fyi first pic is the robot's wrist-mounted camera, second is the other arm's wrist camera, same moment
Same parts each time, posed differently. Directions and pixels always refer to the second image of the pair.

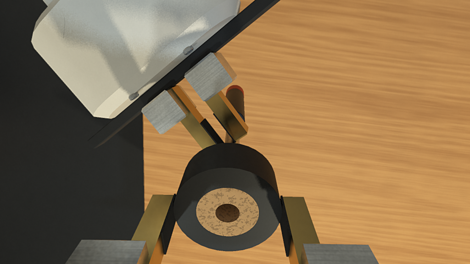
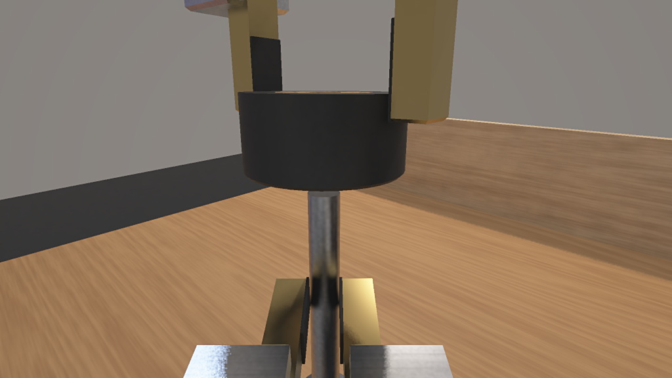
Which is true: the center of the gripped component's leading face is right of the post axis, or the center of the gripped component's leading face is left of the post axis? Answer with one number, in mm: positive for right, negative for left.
0.2

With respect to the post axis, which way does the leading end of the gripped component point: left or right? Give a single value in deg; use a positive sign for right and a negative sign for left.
0

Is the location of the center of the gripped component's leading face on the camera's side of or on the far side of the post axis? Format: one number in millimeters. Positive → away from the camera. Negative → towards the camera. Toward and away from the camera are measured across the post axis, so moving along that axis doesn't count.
0.1

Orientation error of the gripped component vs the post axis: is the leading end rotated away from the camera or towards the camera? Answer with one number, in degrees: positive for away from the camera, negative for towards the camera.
0

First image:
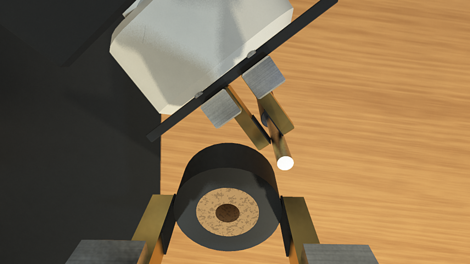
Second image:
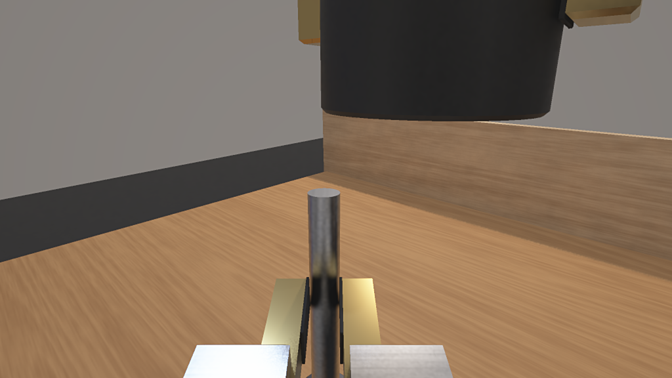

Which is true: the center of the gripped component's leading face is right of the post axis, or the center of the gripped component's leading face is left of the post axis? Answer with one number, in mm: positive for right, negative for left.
21.9

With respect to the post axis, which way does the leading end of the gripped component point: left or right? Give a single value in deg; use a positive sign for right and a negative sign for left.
0

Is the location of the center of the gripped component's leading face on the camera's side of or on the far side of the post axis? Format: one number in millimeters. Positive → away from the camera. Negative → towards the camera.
-18.0

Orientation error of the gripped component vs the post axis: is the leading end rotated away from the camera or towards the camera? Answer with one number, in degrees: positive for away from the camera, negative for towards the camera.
0

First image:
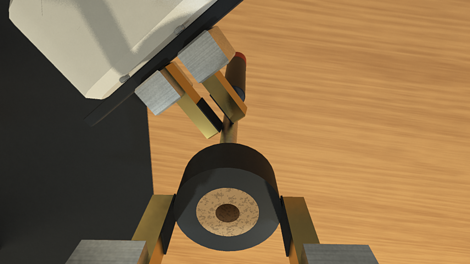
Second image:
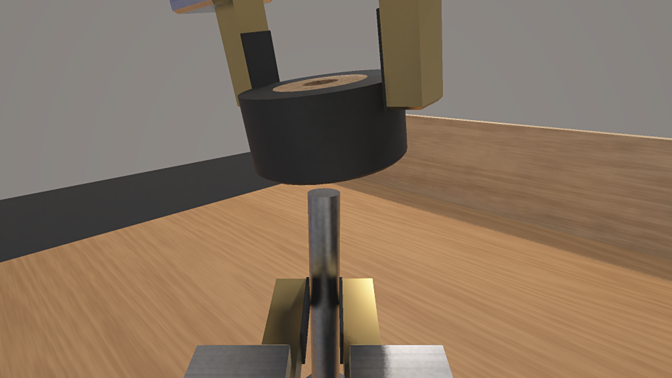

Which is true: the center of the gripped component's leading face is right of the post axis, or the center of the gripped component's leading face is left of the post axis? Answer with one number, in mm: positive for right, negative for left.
1.8

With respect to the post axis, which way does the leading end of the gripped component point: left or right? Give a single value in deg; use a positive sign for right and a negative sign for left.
8

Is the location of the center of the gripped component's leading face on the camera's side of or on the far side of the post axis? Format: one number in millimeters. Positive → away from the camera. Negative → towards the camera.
5.1

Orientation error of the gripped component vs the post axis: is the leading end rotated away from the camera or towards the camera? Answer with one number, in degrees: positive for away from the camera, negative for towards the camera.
7

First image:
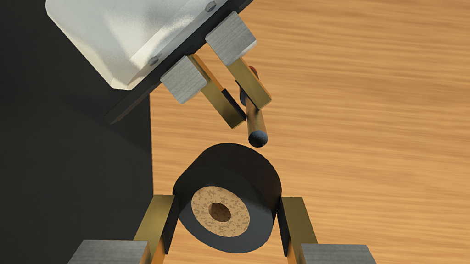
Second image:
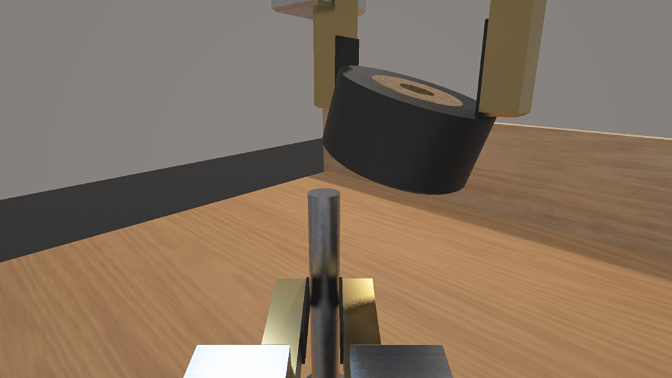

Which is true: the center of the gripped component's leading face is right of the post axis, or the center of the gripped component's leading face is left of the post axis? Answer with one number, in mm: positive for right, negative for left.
18.0

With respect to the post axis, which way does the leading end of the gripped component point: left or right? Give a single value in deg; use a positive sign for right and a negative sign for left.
-15

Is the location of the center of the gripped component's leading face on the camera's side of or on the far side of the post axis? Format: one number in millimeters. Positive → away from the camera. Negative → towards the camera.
9.1

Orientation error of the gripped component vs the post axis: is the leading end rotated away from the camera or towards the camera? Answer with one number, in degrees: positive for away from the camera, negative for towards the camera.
11

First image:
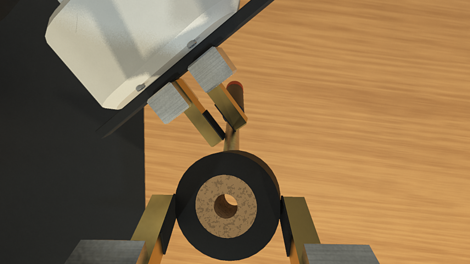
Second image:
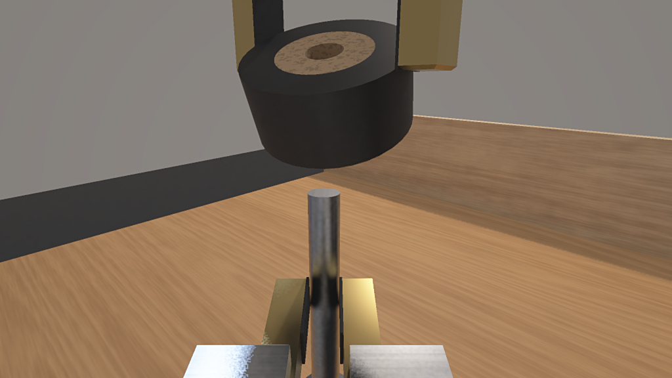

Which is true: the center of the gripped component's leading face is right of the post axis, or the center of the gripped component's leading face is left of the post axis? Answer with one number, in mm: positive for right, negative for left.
3.1

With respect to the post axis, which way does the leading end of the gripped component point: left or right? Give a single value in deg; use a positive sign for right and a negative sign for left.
8

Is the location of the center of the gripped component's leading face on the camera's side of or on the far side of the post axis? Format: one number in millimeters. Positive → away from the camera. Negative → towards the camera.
7.3

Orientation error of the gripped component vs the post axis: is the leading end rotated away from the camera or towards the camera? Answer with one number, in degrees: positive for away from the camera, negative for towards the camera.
27

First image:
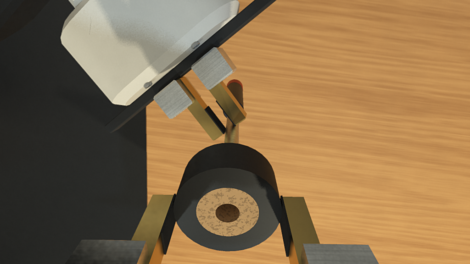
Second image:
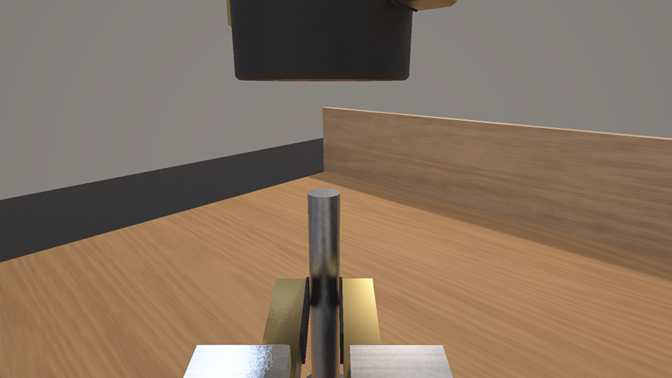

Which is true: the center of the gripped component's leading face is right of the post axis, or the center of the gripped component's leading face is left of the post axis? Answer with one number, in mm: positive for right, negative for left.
0.0

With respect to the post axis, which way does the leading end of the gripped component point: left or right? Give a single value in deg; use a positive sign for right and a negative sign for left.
0

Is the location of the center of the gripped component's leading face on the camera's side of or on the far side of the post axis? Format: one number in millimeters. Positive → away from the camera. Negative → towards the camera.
0.0

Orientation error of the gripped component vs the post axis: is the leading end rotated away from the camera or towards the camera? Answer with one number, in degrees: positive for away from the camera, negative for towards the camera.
0
